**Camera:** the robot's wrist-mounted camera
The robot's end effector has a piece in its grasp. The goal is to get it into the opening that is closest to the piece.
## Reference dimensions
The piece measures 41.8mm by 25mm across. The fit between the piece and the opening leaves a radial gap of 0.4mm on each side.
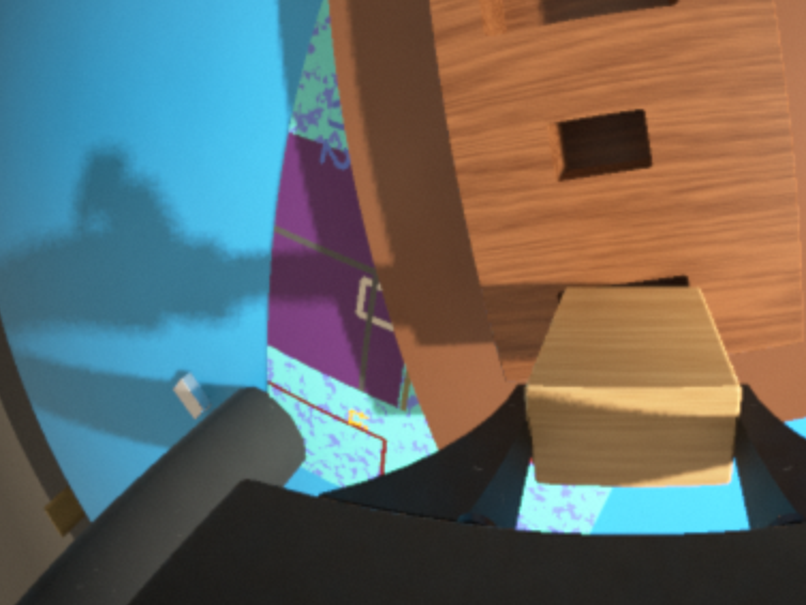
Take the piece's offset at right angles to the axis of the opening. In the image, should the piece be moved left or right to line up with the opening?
Left
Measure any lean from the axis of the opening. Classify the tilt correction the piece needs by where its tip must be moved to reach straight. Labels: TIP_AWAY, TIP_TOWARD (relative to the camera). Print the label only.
TIP_TOWARD
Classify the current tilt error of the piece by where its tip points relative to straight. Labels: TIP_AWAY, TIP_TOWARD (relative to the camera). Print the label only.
TIP_AWAY
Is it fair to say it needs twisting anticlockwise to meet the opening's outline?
Yes
